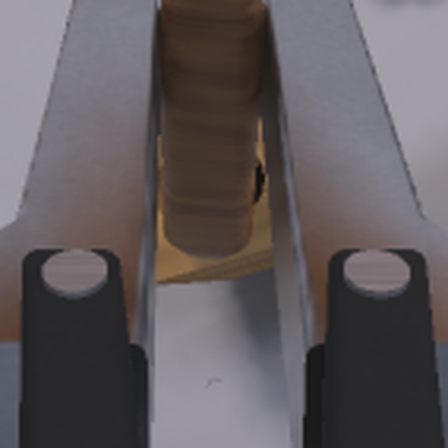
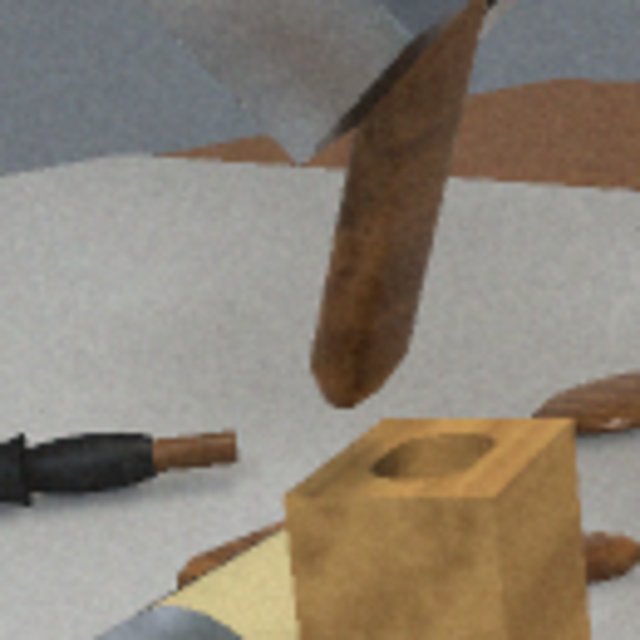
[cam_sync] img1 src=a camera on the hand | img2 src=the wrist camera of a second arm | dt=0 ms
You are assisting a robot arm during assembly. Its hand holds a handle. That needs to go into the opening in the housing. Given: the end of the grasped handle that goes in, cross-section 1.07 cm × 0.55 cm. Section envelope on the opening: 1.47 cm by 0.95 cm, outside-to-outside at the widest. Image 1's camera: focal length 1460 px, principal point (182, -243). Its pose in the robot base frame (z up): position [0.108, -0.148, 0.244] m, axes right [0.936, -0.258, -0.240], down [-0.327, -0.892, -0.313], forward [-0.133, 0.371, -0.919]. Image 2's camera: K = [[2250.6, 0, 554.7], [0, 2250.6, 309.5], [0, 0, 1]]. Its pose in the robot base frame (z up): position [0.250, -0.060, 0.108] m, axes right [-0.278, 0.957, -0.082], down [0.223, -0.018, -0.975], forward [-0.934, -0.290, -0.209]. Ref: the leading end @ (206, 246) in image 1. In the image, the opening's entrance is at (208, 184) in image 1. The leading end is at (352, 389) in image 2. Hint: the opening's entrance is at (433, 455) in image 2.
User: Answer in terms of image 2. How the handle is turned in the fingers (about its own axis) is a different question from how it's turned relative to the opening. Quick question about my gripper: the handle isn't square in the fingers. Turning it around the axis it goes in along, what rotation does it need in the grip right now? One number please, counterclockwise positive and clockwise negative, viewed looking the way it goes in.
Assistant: 7°
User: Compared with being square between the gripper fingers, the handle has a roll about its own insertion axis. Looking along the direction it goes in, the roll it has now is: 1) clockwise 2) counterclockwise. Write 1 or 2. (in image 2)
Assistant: 1
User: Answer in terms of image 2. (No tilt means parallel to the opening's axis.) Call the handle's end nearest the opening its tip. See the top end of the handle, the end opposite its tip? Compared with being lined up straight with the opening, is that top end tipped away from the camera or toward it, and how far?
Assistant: Toward the camera, 28 degrees.
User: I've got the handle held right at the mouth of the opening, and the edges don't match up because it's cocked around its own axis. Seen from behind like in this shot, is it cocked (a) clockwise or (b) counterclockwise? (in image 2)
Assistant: a
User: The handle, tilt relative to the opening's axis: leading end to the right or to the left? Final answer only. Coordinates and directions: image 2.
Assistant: left
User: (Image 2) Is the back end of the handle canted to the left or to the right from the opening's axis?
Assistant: right
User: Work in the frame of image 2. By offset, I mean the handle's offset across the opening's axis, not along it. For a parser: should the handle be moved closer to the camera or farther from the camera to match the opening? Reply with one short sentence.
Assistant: It should be moved closer to the camera.
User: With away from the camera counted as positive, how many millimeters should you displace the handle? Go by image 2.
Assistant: -3.7 mm
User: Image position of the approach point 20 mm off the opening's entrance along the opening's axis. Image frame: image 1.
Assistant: (170, 176)
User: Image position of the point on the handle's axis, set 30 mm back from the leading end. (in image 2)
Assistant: (410, 114)
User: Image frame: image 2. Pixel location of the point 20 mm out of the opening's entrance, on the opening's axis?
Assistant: (412, 235)
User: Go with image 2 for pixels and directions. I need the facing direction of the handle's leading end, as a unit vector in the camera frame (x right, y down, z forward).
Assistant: [-0.21, 0.77, 0.60]
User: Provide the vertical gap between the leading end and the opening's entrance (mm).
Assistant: 5.9 mm
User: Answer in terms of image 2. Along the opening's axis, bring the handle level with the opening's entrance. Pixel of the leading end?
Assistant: (359, 452)
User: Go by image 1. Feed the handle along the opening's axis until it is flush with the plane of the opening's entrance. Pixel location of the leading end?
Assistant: (217, 246)
